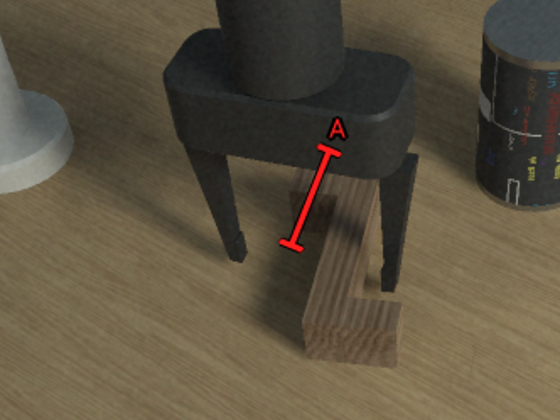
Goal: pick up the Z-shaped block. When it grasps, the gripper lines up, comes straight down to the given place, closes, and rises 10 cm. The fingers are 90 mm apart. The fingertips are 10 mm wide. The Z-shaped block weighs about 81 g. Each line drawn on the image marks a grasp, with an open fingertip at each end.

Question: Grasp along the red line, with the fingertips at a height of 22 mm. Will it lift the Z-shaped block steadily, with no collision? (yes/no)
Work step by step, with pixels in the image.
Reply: Open fingertips: [291, 245] and [329, 150]
Way in: clear.
The fingers overlap it by 10 mm from their tips.
Width at the pads: 21 mm
Once gripped, the pads press on it head-on.
Weight: about 81 g
Center of mass: [344, 263], 60 mm horizontally from the middle of where it's gripped
The pads can hold that.
Answer: yes
